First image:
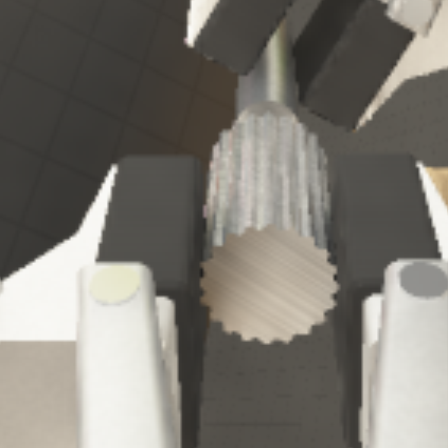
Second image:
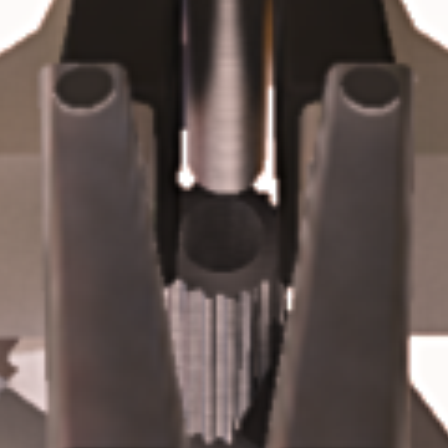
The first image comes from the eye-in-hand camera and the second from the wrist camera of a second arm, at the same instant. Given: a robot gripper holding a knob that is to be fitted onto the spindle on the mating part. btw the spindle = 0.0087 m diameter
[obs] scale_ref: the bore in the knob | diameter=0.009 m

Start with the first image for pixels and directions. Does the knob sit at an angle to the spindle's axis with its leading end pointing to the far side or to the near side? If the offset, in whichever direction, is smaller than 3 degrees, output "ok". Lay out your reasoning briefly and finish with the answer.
Leading end at (267, 164)
20 mm back along its center line: (268, 268)
If it were straight, that would be at (269, 267)
The difference has a component of 0.5 px to the far side
At about 7.94 px/mm, that's 0.5 / 7.94 = 0.1 mm
Its tail end leans asin(0.1 / 20) = 0° that way
Answer: ok
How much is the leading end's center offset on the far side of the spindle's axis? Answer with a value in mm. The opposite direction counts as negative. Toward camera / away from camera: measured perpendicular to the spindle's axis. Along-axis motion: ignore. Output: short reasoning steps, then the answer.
The first image: leading end at (267, 164), spindle at (267, 129)
The second image: leading end at (221, 233), spindle at (226, 156)
Let g be the gap along the axis, d the offset away from the first image's camera, and s the offset to the right in the first image
s ≈ 0.0 mm
In the first image it looks 4.4 mm out along the axis: 0.5 g + 0.86 d = 4.4
In the second image it looks 7.4 mm out along the axis: 0.66 g - 0.64 d + 0.38 s = 7.4
Solving: g = 10.3 mm, d = -0.9 mm
Answer: -0.9
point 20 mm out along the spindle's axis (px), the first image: (268, 217)
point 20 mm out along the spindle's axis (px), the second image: (225, 290)
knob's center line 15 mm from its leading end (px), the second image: (221, 328)
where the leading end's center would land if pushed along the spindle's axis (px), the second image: (222, 163)
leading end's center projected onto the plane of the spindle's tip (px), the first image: (267, 123)
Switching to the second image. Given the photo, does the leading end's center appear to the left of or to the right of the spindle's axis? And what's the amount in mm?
0.5 mm left
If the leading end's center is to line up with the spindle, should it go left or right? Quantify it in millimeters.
0.5 mm right
